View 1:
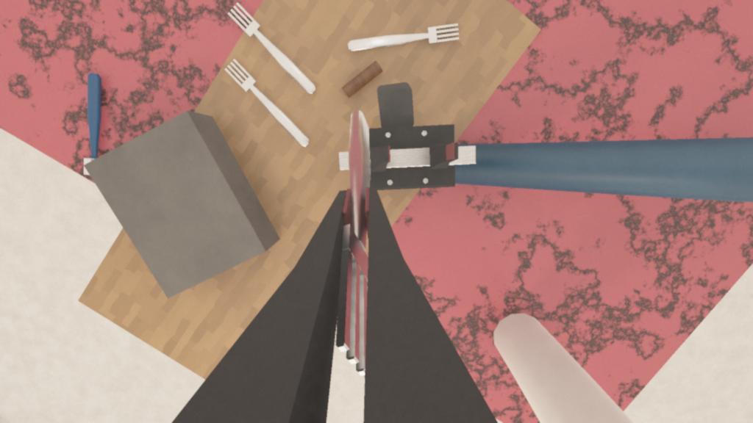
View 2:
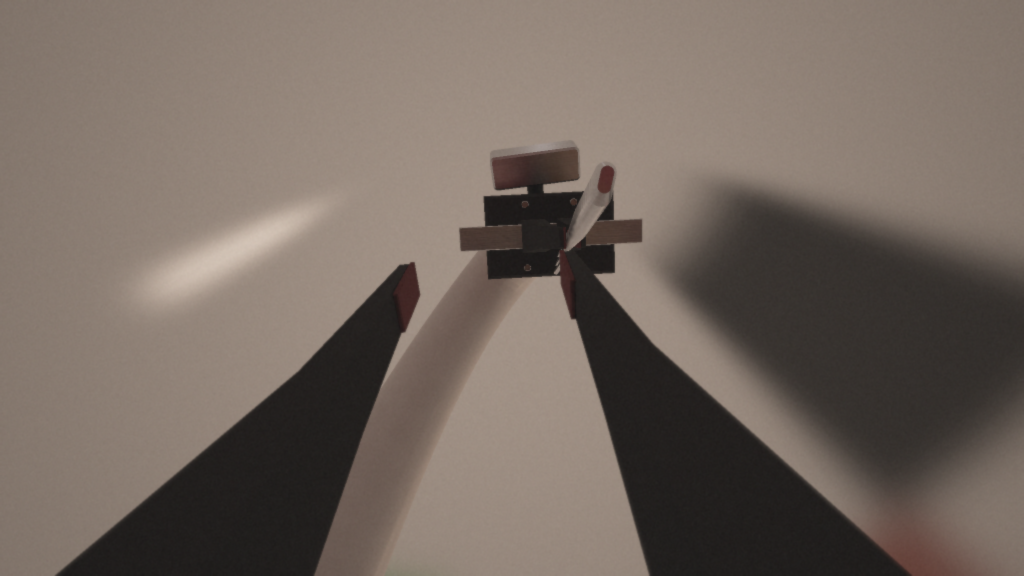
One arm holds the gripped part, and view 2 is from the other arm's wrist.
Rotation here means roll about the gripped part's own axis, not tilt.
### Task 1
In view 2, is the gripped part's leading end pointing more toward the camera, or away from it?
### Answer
Toward
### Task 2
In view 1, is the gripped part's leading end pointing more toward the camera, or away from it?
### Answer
Away
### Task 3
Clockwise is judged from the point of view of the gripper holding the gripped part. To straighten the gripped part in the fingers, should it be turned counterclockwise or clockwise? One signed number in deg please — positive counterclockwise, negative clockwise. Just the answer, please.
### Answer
-16
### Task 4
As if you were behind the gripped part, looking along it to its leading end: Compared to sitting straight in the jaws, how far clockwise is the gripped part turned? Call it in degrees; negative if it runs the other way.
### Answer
-16
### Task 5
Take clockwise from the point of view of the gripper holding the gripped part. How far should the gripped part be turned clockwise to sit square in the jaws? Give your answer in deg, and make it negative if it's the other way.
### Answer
16
